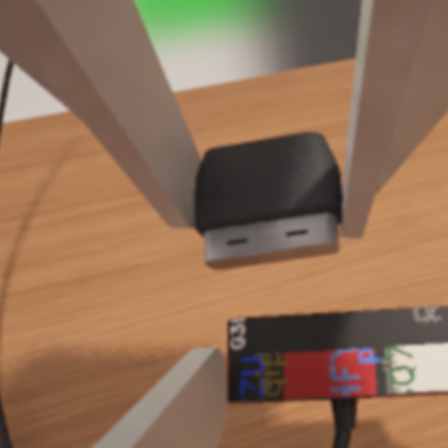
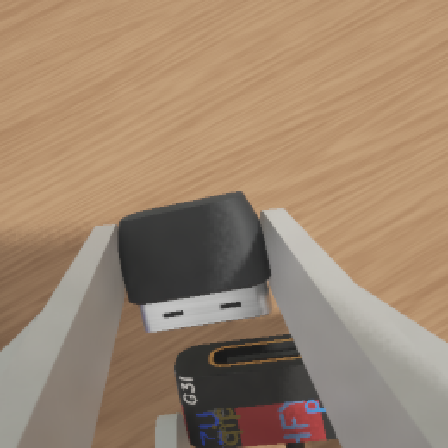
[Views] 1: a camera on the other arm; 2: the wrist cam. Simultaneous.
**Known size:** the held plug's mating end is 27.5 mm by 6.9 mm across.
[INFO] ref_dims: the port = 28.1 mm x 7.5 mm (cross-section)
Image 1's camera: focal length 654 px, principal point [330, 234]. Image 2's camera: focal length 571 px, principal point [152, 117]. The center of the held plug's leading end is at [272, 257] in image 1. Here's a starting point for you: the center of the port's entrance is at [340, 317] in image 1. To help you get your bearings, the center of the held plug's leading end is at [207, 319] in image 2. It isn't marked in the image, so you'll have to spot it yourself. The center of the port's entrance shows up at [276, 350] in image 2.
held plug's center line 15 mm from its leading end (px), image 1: [268, 190]
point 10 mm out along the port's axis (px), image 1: [338, 269]
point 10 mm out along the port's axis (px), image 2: [268, 306]
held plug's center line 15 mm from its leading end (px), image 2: [190, 248]
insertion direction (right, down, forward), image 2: [0.20, 0.98, 0.04]
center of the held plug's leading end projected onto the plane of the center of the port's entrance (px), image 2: [218, 372]
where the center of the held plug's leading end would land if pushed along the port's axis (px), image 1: [273, 315]

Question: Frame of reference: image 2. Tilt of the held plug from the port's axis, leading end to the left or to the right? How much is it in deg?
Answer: right, 2.5°

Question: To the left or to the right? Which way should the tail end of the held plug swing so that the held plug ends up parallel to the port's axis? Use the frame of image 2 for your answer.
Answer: right

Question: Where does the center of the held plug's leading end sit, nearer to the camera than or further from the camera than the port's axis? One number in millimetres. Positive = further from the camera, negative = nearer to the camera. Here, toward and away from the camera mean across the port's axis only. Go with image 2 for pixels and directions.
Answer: -5.7

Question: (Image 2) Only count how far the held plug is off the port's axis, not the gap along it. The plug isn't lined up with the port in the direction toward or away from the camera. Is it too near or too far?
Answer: Too near

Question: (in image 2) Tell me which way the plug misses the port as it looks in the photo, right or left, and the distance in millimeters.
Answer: Left, 13.1 millimeters

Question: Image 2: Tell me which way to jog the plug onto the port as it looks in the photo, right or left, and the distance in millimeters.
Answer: Right, 13.1 millimeters

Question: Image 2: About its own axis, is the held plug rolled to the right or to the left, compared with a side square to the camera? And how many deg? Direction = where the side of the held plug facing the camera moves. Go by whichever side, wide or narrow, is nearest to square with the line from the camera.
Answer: left, 14.0°

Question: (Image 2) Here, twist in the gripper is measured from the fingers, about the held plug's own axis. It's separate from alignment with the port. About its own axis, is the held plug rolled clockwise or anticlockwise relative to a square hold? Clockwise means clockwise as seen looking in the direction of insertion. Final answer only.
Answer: clockwise

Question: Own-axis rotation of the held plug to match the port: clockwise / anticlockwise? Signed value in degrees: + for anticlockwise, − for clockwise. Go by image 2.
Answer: 4.5

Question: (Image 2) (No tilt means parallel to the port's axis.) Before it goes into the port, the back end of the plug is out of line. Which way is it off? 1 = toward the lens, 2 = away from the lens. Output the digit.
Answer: 2

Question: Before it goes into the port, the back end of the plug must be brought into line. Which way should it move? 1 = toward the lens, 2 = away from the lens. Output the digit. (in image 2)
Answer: 1
